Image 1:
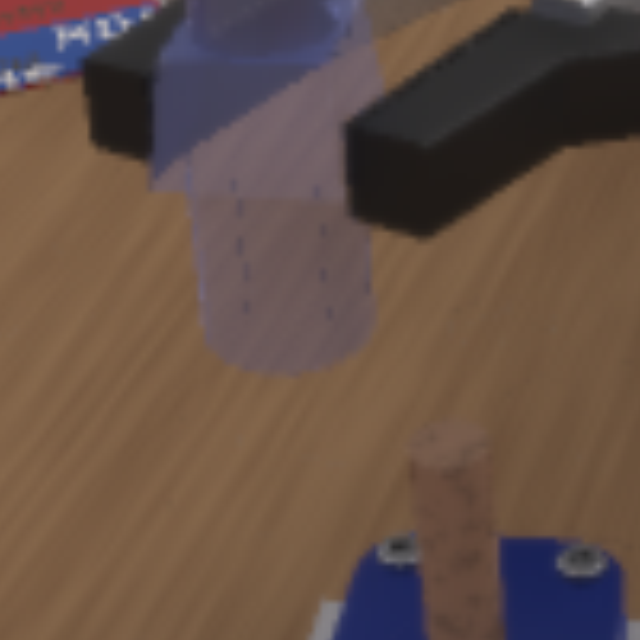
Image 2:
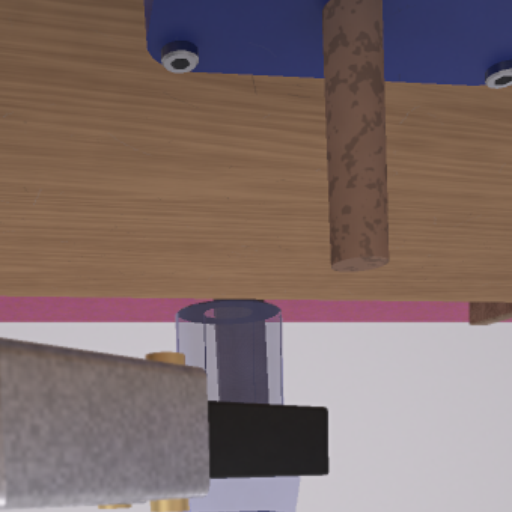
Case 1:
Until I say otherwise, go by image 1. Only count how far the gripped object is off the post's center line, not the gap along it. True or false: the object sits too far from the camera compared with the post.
True

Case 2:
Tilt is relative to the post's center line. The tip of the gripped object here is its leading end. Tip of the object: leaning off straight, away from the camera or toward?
Toward

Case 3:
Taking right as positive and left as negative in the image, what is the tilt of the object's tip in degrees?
-2°

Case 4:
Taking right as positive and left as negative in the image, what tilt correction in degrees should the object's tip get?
2°

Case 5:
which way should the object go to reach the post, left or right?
right

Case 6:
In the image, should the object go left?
No

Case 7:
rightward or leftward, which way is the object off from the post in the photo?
leftward
